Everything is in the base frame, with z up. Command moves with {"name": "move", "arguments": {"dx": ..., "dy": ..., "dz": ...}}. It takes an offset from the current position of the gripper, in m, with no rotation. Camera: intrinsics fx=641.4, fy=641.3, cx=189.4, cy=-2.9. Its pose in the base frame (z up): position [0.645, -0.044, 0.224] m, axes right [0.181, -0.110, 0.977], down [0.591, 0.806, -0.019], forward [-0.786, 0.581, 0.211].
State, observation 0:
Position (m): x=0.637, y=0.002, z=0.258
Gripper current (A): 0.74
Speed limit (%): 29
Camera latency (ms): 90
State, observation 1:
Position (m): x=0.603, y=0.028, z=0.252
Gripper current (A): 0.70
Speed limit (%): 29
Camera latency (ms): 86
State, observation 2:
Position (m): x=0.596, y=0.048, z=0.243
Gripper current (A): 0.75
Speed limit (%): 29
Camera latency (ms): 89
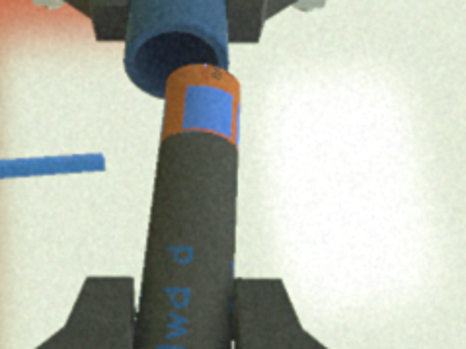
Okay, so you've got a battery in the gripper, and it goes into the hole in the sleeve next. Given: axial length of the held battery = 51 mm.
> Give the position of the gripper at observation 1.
x=0.603, y=0.028, z=0.252
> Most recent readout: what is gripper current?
0.75 A
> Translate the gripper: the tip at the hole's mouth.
{"name": "move", "arguments": {"dx": -0.004, "dy": -0.002, "dz": -0.005}}
